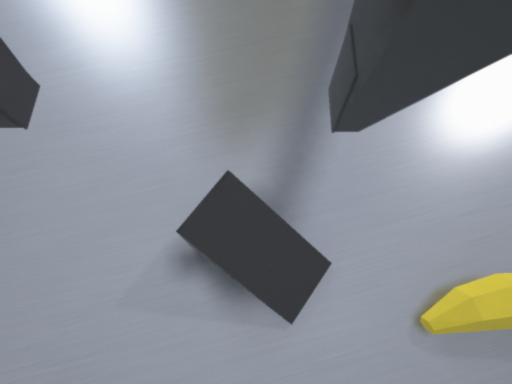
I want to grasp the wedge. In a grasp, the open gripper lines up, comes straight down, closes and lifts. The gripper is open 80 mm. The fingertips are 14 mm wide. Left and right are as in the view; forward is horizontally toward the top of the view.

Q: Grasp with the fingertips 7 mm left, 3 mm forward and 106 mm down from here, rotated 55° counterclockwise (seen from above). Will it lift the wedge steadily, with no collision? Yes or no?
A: Yes
